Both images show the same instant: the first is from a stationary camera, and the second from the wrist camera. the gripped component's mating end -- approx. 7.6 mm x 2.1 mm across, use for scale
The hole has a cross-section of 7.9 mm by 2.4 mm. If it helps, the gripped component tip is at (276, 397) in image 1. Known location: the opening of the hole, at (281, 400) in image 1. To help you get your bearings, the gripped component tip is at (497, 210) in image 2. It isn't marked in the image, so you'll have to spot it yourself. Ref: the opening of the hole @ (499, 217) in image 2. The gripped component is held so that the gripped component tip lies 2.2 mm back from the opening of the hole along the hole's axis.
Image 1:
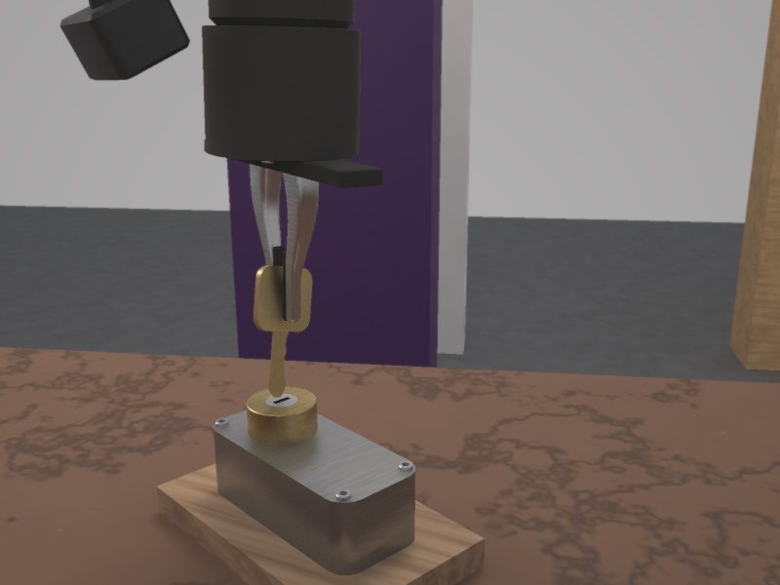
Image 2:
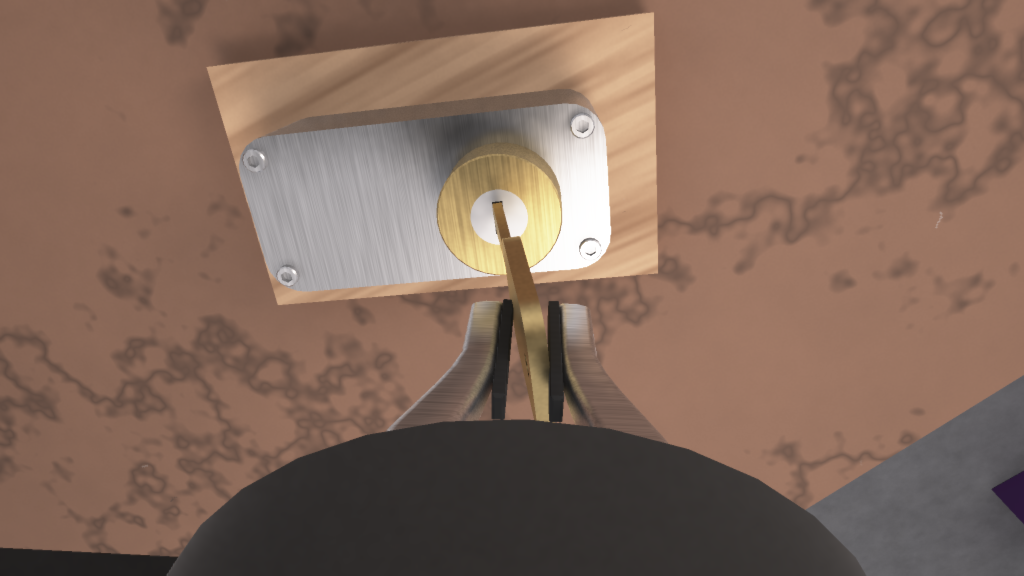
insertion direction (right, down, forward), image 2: [0.05, -0.41, 0.91]
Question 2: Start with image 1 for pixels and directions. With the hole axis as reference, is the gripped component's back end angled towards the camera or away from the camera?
away
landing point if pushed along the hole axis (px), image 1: (277, 402)
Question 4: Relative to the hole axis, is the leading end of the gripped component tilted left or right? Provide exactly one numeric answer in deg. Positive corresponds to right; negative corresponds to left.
-6
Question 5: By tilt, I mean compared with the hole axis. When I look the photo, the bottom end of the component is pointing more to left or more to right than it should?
left
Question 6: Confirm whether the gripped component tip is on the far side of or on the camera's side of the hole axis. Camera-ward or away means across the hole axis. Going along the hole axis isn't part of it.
camera's side
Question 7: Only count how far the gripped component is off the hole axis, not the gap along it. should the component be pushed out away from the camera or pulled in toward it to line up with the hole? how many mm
pushed out away from the camera, 1.4 mm
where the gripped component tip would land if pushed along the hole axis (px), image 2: (497, 207)
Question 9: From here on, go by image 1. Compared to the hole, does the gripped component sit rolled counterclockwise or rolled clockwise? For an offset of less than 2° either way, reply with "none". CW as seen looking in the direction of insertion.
none
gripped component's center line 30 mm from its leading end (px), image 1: (281, 326)
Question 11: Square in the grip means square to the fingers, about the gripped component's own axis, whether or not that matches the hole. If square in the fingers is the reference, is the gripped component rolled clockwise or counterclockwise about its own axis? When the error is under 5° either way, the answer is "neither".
counterclockwise
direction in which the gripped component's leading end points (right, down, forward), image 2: [-0.15, -0.61, 0.78]
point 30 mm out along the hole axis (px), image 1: (278, 334)
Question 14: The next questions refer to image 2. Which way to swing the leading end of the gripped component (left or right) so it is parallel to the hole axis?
right
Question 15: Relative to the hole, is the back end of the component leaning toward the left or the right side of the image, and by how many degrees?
Toward the right side, 14 degrees
